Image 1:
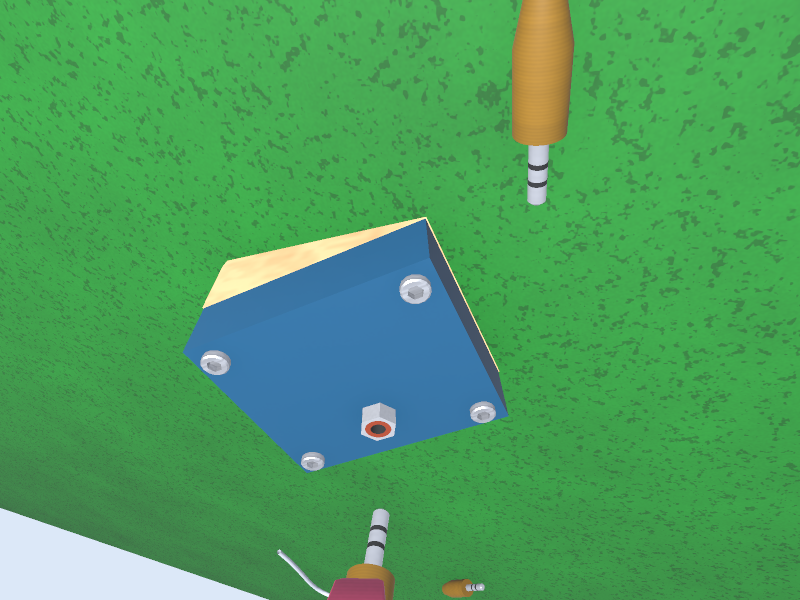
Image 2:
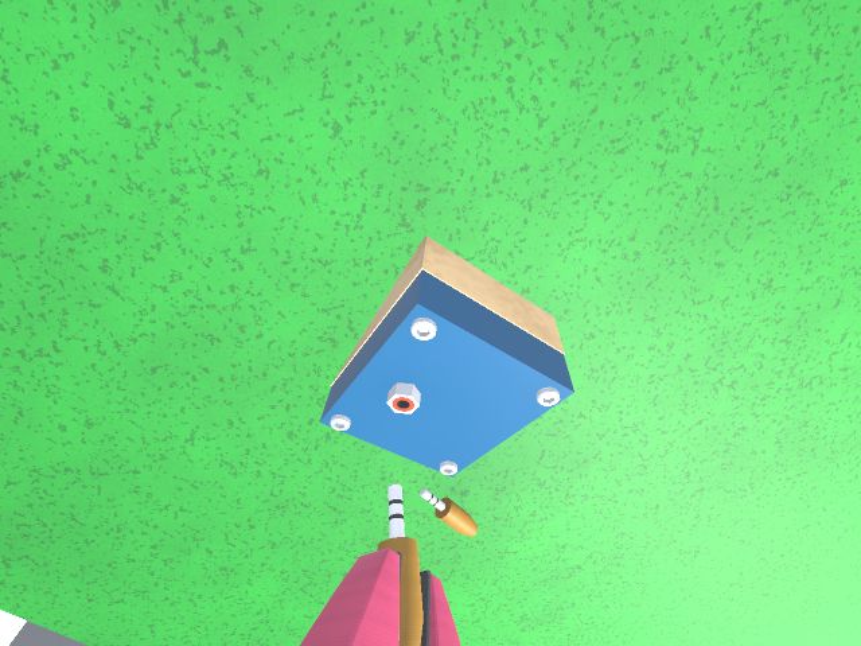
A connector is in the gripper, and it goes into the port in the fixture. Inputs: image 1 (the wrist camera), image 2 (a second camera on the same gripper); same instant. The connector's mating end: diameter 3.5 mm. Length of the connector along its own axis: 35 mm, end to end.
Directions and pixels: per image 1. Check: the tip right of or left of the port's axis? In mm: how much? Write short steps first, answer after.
Tip at (381, 512), port at (378, 429)
Gap along the axis ≈ 23.6 mm
Pushed straight in, it lands at (383, 421)
Its miss has a component of 4.9 px right
Scale that way ≈ 3.94 px/mm
Offset = 4.9 / 3.94 = 1.2 mm
Final answer: right, 1.2 mm

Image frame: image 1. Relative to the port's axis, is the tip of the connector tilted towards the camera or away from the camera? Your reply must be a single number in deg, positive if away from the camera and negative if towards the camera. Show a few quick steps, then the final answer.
If it were straight, the connector would be seen about 62° from end-on
It's seen about 55° from end-on
Its rear end leans 62 - 55 = 7° towards the camera, so its tip points away from the camera
Final answer: 7

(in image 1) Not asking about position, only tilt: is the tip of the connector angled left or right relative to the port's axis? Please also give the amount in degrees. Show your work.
Tip at (381, 512)
10 mm back along its center line: (374, 557)
If it were straight, that would be at (380, 560)
The difference has a component of 6.4 px left
At about 5.09 px/mm, that's 6.4 / 5.09 = 1.3 mm
Its rear end leans asin(1.3 / 10) = 7° that way, so its tip points right
Final answer: right, 7°

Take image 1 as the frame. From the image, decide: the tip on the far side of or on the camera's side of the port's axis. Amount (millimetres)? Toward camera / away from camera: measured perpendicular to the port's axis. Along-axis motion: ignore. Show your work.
Image 1: tip at (381, 512), port at (378, 429)
Image 2: tip at (394, 485), port at (403, 404)
Let g be the gap along the axis, d the offset away from image 1's camera, and s the offset to the right in image 1
s ≈ 1.2 mm
In image 1 it looks 17.1 mm out along the axis: 0.8 g + 0.6 d = 17.1
In image 2 it looks 20.5 mm out along the axis: 0.79 g - 0.49 d + 0.37 s = 20.5
Solving: g = 23.6 mm, d = -2.9 mm
Final answer: camera's side, 2.9 mm
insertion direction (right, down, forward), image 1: [-0.01, -0.62, 0.79]
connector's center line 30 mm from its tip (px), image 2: (401, 631)
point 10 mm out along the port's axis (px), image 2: (399, 433)
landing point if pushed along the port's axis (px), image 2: (405, 411)

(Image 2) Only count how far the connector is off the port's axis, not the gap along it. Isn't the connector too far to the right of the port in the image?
Yes

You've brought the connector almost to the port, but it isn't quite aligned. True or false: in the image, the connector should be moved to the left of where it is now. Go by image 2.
True

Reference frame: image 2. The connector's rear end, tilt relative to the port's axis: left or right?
right

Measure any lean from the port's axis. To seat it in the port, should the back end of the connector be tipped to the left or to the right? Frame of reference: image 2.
left
